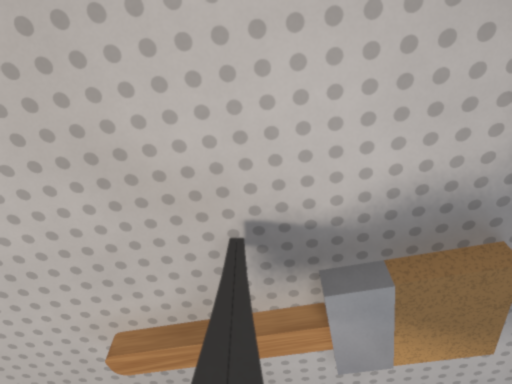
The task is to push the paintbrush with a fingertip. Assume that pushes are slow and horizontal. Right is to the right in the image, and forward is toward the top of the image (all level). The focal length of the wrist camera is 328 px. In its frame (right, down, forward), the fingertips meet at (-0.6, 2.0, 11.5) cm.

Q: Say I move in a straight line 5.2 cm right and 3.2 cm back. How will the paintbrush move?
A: It slides, and turns clockwise by about 10° (seen from above).

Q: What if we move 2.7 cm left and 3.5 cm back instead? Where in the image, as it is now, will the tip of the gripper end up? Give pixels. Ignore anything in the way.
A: (175, 309)

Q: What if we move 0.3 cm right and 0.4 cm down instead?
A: (247, 240)
